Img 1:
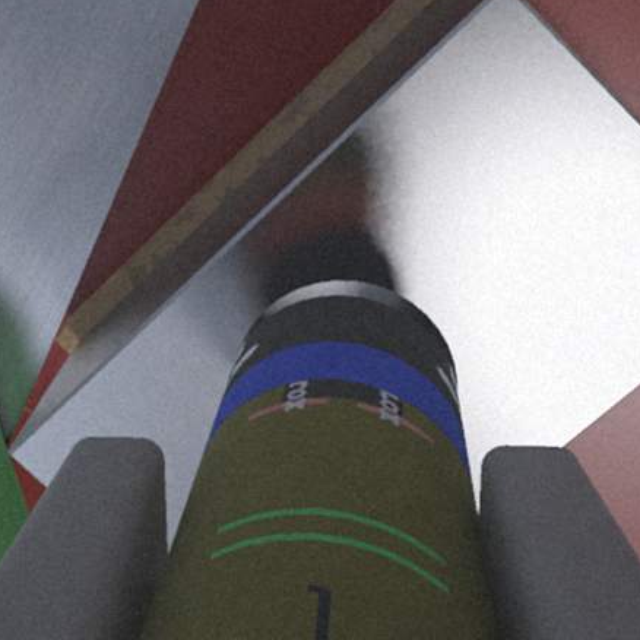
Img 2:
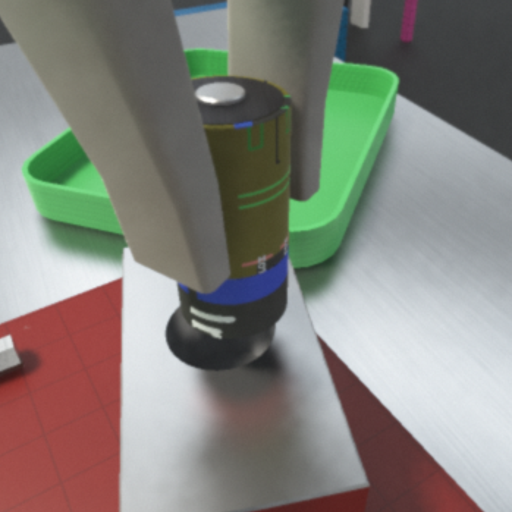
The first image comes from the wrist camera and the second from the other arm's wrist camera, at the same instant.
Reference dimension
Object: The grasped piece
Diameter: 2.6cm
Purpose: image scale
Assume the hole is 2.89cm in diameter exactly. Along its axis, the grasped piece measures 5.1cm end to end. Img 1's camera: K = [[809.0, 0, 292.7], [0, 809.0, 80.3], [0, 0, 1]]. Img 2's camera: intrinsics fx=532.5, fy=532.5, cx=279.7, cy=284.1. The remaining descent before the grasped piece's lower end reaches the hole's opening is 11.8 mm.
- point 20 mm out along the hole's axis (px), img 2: (212, 269)
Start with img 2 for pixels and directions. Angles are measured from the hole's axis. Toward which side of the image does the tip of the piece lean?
Left
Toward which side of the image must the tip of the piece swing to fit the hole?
Right
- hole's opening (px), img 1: (344, 386)
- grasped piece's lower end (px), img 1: (342, 400)
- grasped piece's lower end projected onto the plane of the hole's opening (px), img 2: (237, 334)
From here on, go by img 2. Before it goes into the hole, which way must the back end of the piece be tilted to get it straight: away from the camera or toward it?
The back end must be tilted 2° toward the camera.
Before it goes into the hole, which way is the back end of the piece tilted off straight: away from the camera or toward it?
The back end is tilted 2° away from the camera.
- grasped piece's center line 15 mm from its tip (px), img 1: (334, 490)
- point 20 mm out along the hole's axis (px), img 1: (345, 490)
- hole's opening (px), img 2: (220, 327)
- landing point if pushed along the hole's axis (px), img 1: (342, 348)
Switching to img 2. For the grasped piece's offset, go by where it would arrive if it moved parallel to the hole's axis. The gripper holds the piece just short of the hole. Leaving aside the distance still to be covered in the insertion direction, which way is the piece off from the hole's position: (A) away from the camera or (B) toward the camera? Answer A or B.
B
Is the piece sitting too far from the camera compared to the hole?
No
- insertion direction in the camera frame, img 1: [0.06, -0.18, 0.98]
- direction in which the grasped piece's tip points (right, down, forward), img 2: [-0.01, 0.77, 0.64]
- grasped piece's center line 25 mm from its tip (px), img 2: (228, 214)
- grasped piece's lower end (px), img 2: (234, 301)
